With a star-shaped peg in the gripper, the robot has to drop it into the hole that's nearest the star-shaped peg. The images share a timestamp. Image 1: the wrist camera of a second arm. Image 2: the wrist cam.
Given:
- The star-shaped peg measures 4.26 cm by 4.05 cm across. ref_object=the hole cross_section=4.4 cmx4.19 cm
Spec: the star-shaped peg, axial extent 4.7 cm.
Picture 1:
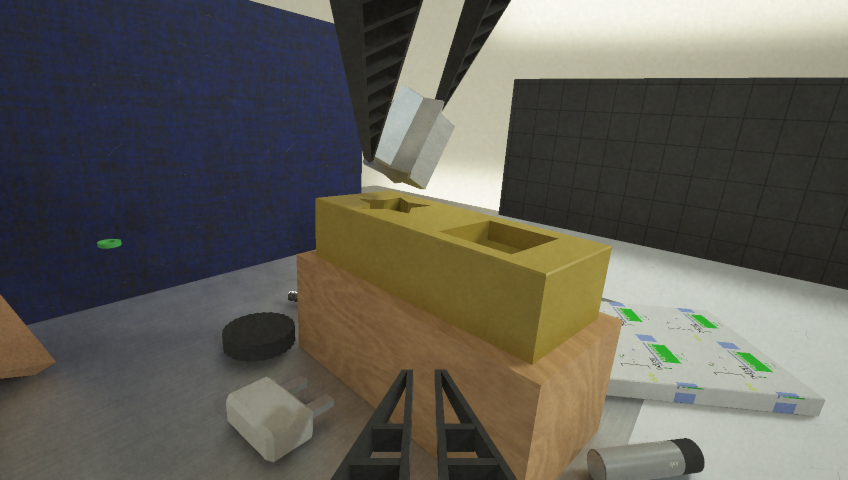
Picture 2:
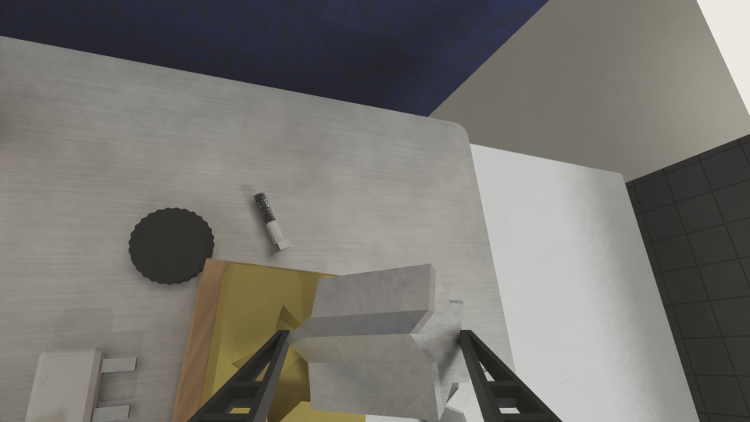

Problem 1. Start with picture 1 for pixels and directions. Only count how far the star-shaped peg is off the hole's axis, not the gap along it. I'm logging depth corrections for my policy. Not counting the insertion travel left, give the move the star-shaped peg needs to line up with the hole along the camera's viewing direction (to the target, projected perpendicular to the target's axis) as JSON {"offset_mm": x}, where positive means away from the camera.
{"offset_mm": -10}

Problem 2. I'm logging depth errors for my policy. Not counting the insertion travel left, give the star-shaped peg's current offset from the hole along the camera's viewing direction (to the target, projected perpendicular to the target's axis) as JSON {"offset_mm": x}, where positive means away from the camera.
{"offset_mm": 10}

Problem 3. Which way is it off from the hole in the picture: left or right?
Left

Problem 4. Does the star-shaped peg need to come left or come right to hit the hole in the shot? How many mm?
Right, 1 mm

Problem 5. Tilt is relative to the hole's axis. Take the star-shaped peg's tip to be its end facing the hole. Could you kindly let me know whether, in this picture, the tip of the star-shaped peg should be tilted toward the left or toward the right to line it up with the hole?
The tip should be tilted toward the right.

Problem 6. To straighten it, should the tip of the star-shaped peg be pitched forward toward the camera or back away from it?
The tip should be pitched back away from the camera.

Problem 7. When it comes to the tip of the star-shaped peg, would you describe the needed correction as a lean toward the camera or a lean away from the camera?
Away

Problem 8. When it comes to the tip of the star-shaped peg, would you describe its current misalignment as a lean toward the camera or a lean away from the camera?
Toward
